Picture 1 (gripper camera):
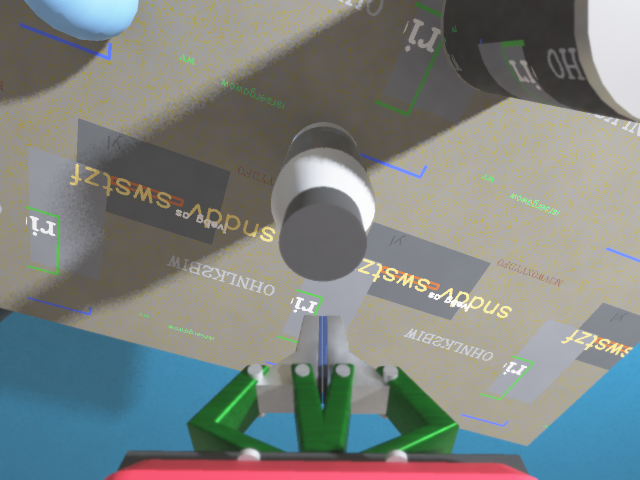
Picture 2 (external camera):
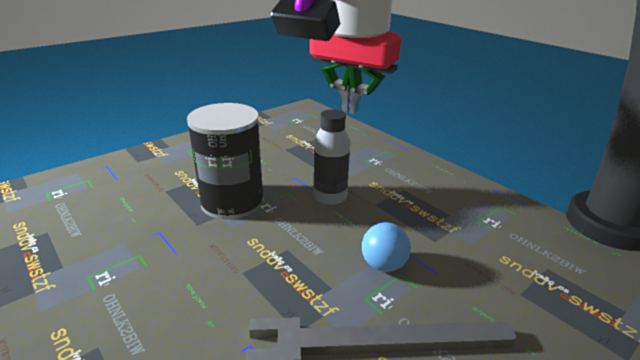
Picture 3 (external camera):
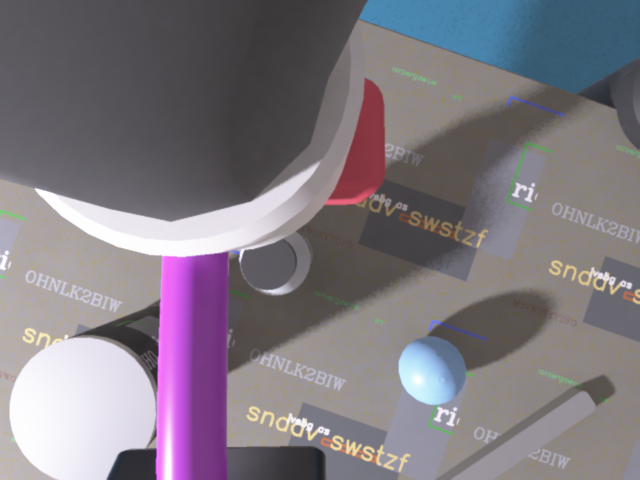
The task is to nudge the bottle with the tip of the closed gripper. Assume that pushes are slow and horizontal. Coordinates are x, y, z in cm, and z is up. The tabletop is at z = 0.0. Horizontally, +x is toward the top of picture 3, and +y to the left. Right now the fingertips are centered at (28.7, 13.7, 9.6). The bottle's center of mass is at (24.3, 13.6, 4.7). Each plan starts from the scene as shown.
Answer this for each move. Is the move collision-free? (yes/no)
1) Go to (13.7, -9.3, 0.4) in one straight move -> no
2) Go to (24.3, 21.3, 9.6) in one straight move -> yes
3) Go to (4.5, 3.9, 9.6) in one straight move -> no
